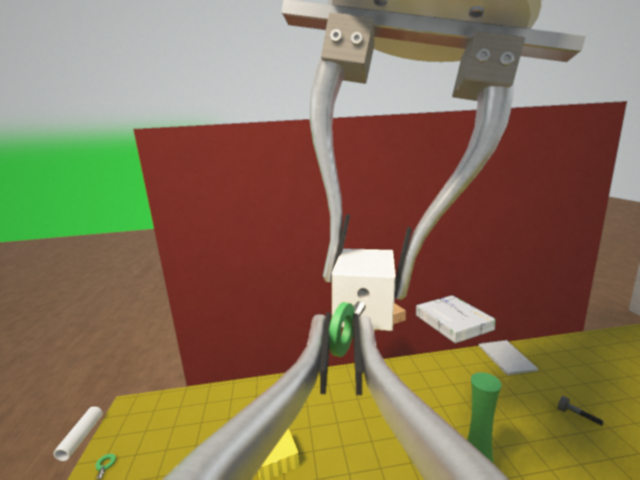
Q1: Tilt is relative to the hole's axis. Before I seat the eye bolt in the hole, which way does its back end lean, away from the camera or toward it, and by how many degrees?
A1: Away from the camera, by 2.8 degrees.
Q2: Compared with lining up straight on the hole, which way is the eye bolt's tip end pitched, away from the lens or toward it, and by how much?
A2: Toward the lens, 2.8°
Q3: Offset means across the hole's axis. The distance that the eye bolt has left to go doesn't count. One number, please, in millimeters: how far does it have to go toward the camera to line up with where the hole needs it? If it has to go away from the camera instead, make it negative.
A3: +1.8 mm
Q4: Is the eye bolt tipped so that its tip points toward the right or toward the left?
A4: Its tip points toward the right.
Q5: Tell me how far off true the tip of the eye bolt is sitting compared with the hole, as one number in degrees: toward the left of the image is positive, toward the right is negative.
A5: -15.1°
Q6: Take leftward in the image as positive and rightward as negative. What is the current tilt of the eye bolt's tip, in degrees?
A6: -15.1°
